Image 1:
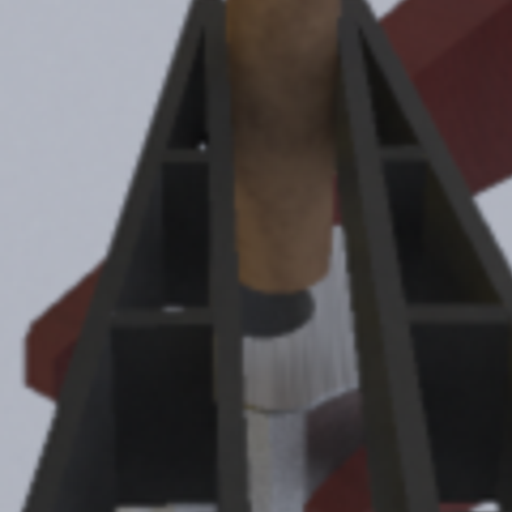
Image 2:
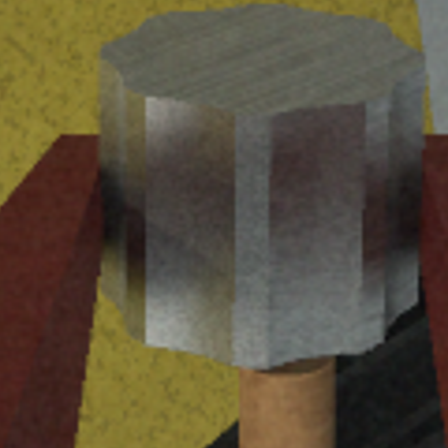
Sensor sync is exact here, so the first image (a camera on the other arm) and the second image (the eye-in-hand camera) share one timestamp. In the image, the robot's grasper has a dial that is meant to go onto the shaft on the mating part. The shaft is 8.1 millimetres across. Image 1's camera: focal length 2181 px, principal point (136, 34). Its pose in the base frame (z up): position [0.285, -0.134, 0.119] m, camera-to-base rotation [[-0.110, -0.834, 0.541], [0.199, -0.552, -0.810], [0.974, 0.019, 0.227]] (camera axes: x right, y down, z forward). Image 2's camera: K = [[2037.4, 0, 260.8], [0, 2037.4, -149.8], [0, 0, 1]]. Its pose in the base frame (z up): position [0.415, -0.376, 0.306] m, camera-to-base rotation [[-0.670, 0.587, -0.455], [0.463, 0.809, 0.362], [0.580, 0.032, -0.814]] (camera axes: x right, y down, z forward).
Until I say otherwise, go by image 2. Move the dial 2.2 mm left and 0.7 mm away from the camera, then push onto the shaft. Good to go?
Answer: Not yet. That move goes the wrong way. Move the dial 2.2 mm right and 0.7 mm away from the camera. Then push it straight on.
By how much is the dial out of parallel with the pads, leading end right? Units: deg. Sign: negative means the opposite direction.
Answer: -1
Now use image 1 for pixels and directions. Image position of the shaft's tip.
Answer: (278, 261)
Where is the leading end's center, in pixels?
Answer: (262, 306)
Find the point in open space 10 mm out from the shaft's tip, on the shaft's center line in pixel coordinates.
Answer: (277, 364)
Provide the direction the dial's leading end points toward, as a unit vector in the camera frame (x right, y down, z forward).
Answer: [-0.05, -0.87, -0.49]
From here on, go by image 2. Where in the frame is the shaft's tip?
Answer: (285, 352)
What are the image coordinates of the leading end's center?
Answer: (259, 293)
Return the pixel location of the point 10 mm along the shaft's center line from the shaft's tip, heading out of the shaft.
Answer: (284, 242)
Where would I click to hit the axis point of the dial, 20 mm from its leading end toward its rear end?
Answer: (261, 67)
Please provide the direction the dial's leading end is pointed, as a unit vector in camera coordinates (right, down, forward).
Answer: [-0.01, 0.97, 0.24]
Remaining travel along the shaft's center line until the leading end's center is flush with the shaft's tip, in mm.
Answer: 5.8 mm
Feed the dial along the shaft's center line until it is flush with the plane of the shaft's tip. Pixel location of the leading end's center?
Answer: (260, 356)
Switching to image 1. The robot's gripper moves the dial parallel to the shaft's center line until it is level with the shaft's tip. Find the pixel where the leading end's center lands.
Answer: (263, 246)
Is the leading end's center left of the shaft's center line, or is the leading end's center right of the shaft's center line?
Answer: left
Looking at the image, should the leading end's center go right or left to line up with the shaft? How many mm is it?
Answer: right, 1.2 mm
